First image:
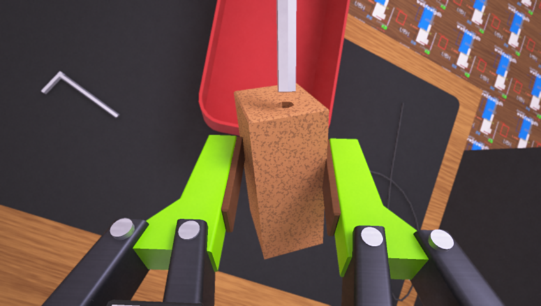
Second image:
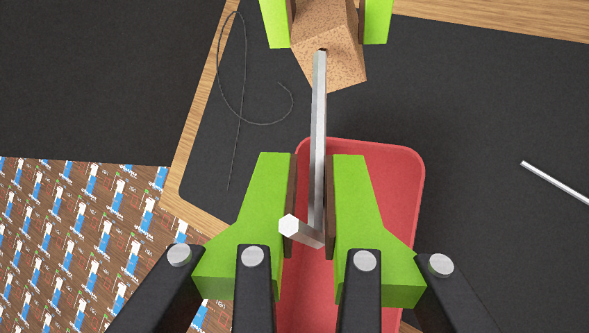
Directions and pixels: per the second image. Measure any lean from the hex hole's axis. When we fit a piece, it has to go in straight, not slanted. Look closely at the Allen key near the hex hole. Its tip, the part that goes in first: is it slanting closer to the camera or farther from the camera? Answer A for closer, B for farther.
A

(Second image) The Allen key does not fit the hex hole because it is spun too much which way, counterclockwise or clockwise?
clockwise

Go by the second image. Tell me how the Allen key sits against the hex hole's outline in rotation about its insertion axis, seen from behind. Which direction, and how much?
Clockwise, 7.8 degrees

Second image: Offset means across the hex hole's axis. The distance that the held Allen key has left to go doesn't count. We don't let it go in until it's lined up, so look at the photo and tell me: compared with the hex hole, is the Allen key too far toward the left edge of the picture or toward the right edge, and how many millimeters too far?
Toward the left edge, 0.9 mm

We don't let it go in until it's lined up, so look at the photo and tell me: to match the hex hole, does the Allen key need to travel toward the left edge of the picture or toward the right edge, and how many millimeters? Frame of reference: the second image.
Toward the right edge, 0.9 mm

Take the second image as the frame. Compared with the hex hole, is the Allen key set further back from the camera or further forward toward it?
Further forward

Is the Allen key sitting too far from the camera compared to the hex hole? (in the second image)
No
